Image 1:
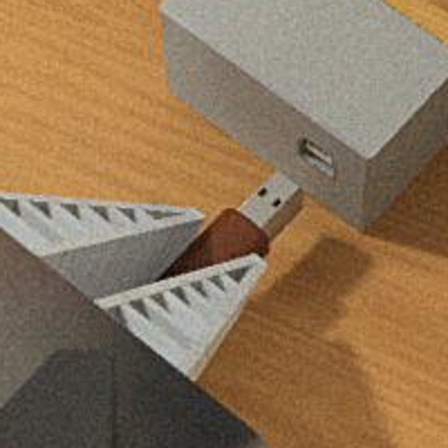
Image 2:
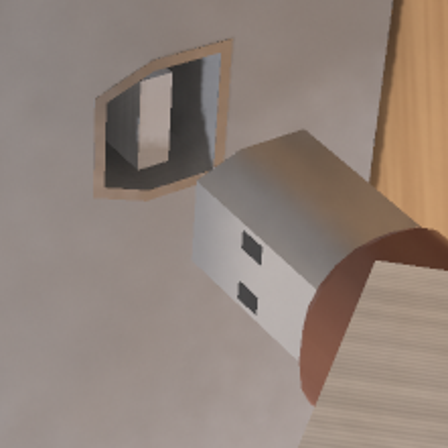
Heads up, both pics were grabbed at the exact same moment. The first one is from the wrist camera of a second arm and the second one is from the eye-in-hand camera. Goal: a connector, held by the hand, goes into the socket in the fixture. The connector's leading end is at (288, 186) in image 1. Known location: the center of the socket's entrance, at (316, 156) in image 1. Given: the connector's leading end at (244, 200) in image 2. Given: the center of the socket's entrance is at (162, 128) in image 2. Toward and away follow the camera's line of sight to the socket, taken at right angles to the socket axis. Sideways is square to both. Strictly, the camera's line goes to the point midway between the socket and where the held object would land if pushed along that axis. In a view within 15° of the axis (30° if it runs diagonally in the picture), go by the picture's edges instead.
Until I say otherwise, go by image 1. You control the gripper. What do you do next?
It's lined up and straight, so slide it straight in.
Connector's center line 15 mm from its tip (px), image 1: (237, 240)
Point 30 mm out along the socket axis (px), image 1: (215, 263)
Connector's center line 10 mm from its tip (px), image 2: (349, 294)
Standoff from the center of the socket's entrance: 8.5 mm
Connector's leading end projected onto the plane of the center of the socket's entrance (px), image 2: (163, 127)
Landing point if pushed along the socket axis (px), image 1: (316, 157)
